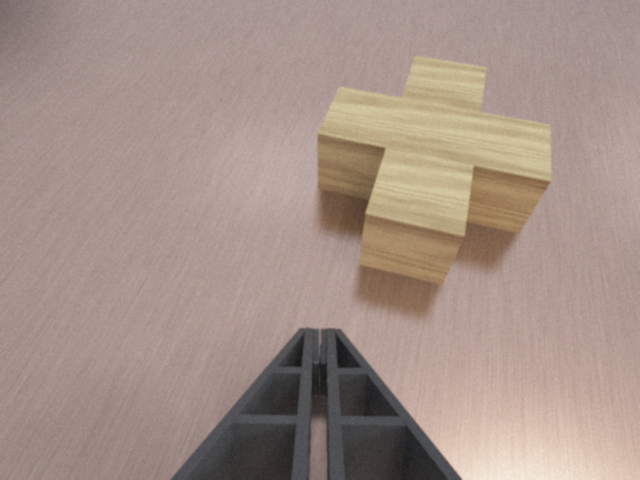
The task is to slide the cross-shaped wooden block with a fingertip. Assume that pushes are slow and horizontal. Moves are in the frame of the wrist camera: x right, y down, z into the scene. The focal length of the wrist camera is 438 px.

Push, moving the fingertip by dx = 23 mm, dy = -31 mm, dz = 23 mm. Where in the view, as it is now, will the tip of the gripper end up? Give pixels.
[387, 236]

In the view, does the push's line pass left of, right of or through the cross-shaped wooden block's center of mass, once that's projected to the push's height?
Through it

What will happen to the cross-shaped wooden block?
It slides along with almost no turn.
